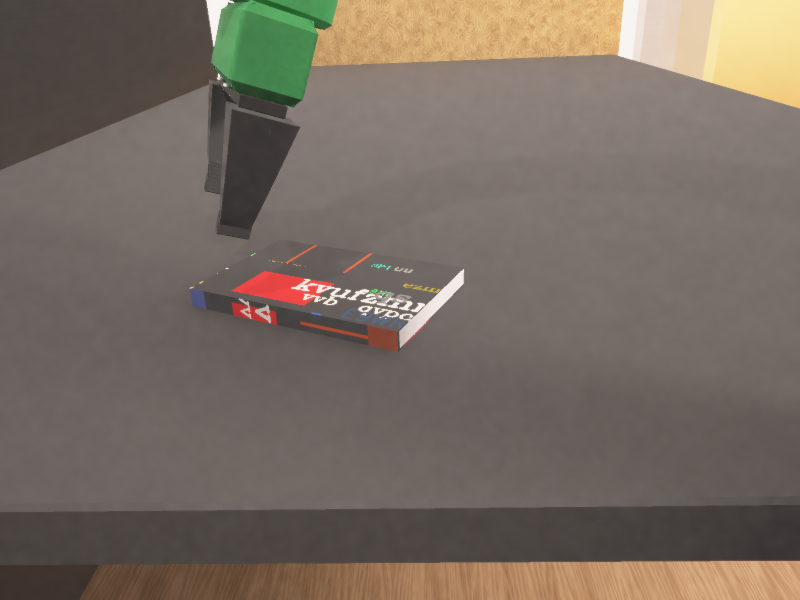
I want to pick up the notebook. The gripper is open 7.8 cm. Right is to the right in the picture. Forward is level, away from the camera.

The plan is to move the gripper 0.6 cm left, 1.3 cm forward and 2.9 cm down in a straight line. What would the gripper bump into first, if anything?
Nothing
